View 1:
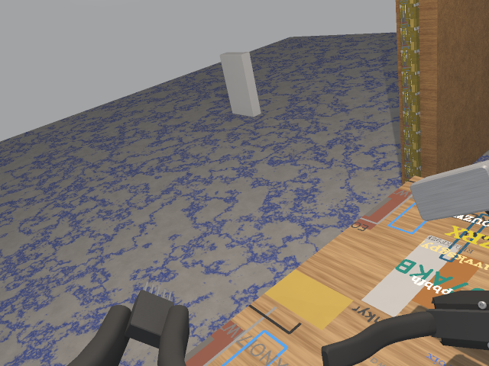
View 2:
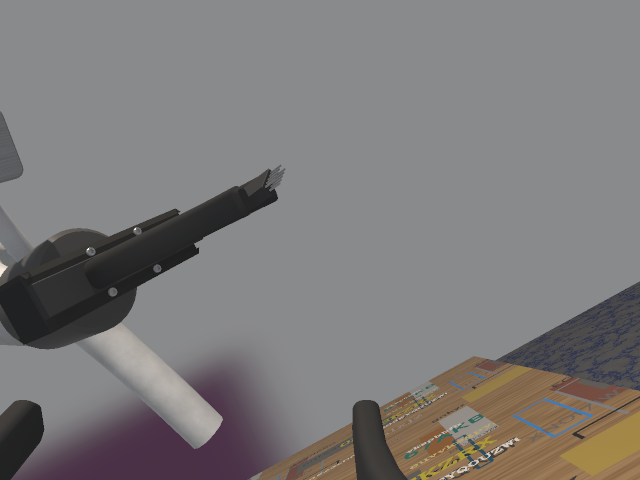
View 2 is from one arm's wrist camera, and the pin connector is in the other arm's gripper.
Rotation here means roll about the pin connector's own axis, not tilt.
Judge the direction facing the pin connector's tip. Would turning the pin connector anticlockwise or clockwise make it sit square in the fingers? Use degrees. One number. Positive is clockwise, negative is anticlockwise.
+29
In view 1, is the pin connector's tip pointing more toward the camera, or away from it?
away
